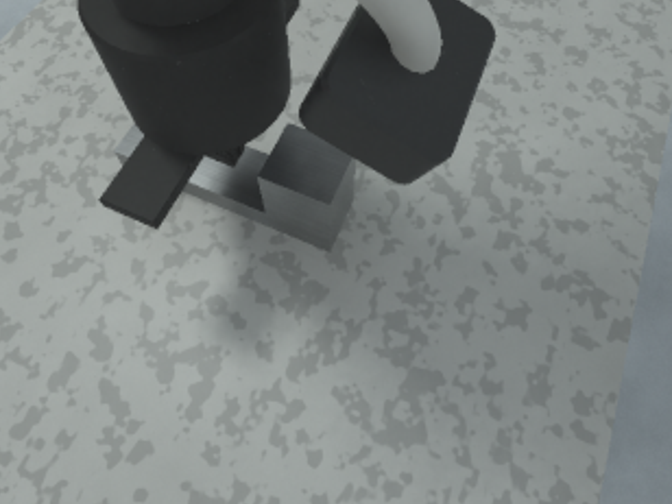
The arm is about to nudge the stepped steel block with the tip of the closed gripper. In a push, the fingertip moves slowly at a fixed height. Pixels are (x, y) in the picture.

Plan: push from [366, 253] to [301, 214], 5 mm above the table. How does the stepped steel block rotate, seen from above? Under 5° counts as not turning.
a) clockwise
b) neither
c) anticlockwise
b
